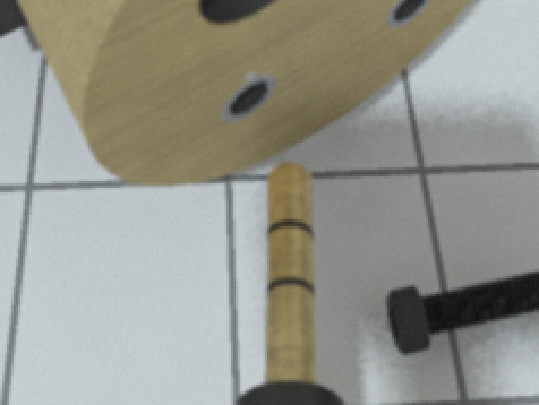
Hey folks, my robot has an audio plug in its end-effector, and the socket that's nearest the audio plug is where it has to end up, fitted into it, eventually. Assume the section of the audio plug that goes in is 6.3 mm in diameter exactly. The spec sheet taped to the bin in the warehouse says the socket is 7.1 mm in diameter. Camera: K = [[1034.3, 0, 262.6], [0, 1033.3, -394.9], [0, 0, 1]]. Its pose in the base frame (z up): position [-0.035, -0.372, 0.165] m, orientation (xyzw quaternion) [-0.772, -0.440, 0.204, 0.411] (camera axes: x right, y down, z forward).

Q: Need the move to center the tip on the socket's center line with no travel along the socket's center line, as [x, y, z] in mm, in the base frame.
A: [0.0, 0.7, -0.2]
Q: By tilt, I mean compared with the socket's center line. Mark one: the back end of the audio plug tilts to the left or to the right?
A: left
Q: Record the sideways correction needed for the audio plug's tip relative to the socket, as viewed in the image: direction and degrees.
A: Left, 29°
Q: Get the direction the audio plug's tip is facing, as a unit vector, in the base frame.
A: [-0.83, 0.55, -0.14]
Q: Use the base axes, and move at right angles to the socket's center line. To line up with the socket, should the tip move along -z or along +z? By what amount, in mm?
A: 0.2 mm -z
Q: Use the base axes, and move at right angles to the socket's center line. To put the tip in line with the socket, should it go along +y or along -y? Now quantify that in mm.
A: 0.7 mm +y
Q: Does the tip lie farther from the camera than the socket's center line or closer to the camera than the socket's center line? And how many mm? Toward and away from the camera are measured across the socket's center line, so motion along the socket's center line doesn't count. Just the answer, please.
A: 0.4 mm closer
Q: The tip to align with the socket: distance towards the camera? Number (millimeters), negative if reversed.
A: -0.4
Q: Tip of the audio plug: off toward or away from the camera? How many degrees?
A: Away, 20°
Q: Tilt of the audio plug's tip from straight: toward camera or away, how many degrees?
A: Away, 20°
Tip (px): (289, 171)
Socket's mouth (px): (249, 98)
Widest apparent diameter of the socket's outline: 48 px
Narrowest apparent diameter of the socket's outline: 19 px
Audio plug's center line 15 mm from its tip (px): (290, 279)
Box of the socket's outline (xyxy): [229, 81, 268, 115]
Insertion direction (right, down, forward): [-0.53, -0.51, 0.68]
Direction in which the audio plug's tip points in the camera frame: [0.02, -0.46, 0.89]
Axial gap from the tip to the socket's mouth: 12.4 mm
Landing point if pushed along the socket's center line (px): (245, 100)
